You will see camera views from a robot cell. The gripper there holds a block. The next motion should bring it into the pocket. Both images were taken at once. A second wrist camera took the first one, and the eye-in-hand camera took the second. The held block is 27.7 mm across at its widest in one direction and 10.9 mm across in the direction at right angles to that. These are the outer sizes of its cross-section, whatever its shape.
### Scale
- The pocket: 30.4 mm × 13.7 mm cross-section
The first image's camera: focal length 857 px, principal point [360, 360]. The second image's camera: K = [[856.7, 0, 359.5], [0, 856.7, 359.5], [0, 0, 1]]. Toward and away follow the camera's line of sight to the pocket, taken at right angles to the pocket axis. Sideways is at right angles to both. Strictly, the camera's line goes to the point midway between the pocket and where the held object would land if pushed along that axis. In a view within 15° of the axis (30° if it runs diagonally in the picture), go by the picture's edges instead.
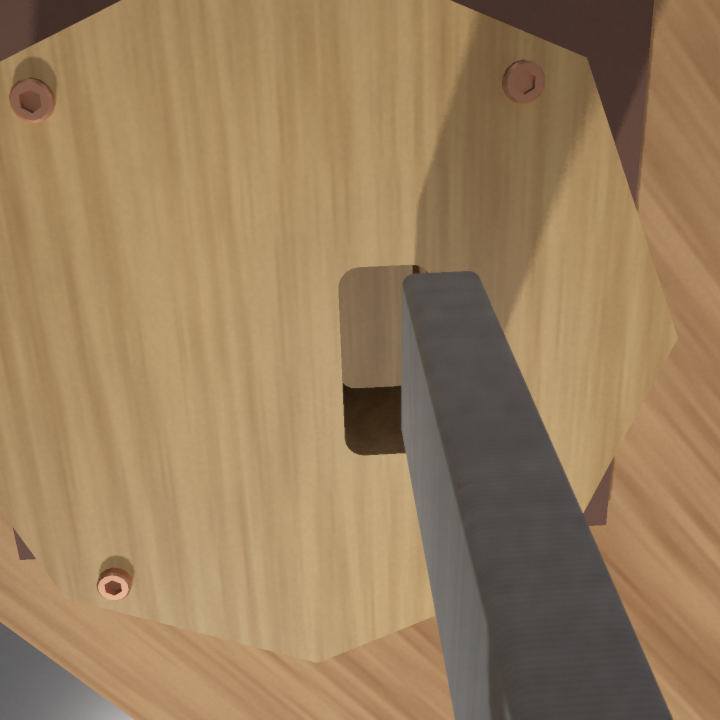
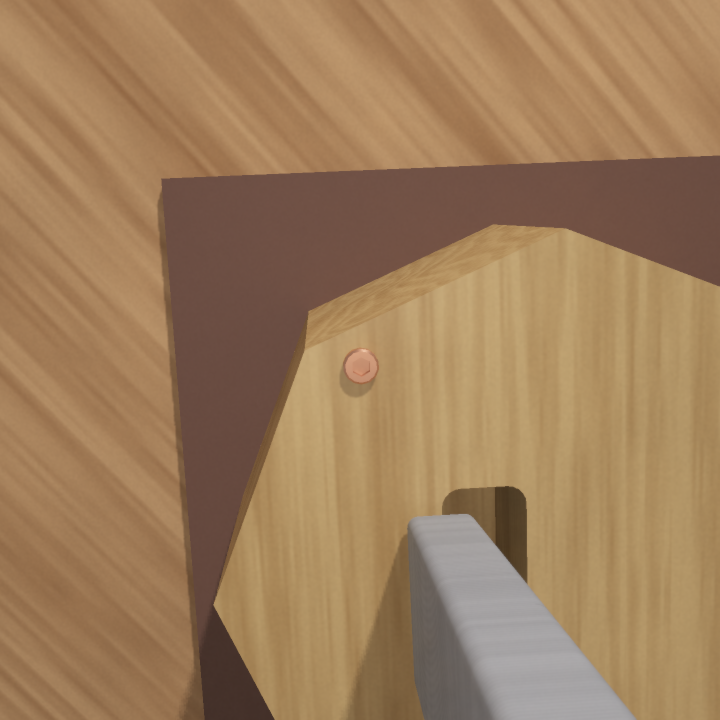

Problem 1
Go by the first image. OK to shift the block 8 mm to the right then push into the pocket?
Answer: No. That move goes the wrong way. Swing the block's rear end 8° nearer to the camera, pivoting on its tip. Move the block 8 mm to the left. Then slide it straight in.
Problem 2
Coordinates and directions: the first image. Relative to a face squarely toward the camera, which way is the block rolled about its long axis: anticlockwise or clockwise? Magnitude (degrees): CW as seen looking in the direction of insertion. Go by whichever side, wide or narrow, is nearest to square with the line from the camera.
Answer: Clockwise, 15°
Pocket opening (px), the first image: [387, 364]
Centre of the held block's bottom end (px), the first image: [438, 358]
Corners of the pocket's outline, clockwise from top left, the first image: [337, 268], [432, 263], [432, 451], [345, 456]
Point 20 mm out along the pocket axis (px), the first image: [400, 424]
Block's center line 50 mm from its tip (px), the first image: [514, 622]
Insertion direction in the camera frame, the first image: [-0.06, -0.38, 0.92]
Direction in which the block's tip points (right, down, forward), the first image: [-0.06, -0.50, 0.86]
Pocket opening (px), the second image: [485, 577]
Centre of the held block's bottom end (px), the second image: [444, 601]
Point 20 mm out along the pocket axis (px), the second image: [513, 637]
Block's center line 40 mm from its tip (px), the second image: [494, 712]
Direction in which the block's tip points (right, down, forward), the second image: [-0.04, -0.03, 1.00]
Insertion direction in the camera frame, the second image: [-0.05, -0.17, 0.98]
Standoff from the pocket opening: 4 mm
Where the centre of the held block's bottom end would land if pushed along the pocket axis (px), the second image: [441, 591]
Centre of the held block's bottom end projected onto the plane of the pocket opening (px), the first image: [435, 349]
